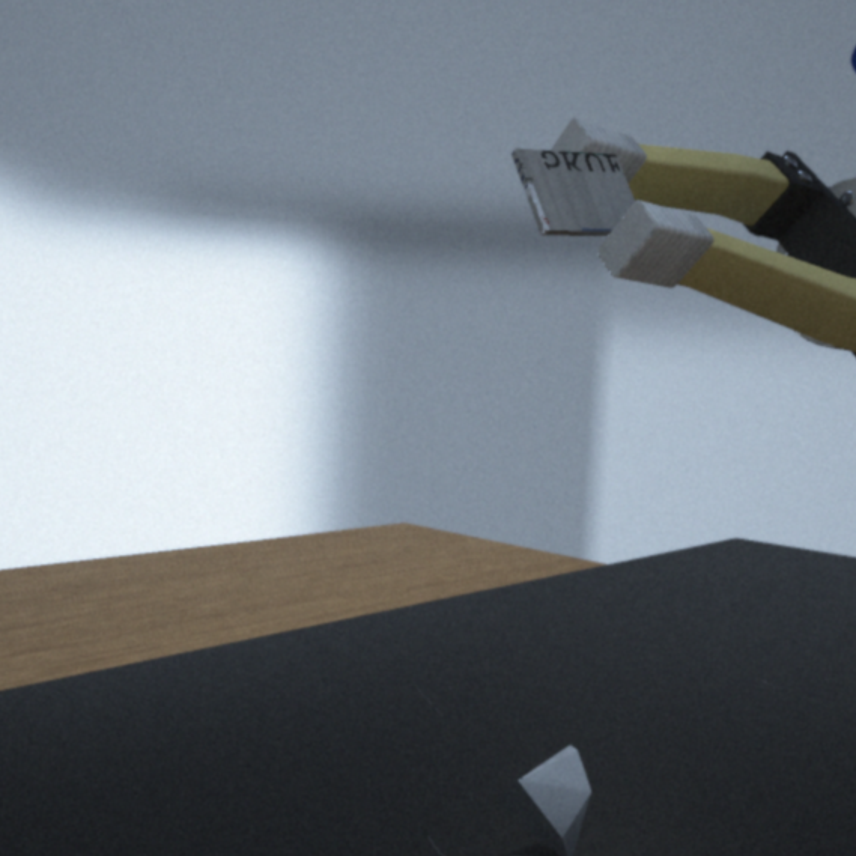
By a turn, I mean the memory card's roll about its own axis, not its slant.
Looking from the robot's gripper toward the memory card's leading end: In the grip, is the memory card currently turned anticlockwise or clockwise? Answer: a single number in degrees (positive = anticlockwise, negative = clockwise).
+15
